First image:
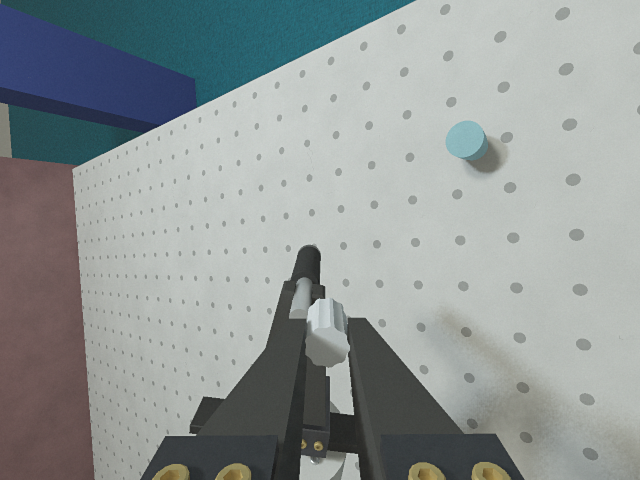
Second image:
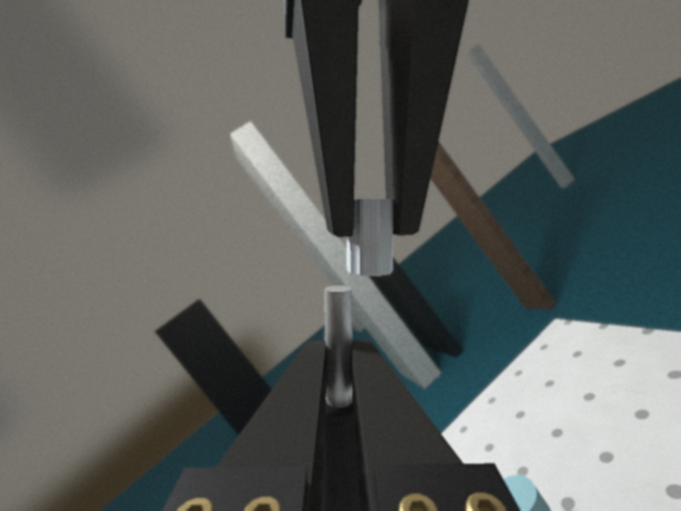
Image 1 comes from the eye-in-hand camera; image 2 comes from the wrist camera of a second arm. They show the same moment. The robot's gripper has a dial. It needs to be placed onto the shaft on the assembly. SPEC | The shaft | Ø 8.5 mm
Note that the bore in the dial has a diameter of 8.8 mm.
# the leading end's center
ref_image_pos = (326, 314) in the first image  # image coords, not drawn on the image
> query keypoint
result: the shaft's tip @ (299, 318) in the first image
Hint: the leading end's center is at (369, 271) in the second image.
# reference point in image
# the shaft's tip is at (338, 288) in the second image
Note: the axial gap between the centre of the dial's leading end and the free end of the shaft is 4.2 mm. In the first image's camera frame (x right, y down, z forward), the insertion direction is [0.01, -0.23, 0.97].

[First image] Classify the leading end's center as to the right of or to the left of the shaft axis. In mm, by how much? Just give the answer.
Right, 10.7 mm

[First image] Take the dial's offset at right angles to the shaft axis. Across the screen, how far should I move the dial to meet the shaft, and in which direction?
10.7 mm to the left

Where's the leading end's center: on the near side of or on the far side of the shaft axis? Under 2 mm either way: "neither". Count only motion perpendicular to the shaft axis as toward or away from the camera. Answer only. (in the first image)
Near side
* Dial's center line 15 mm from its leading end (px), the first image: (327, 334)
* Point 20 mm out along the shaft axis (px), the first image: (295, 345)
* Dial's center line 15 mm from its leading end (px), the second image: (369, 225)
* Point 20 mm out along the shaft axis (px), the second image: (337, 224)
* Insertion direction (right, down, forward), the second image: [0.01, 0.99, 0.14]
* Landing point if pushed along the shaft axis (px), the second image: (369, 284)
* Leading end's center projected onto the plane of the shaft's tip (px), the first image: (326, 310)

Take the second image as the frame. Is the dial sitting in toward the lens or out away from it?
out

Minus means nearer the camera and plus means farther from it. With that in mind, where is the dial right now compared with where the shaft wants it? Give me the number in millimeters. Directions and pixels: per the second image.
+5.7 mm
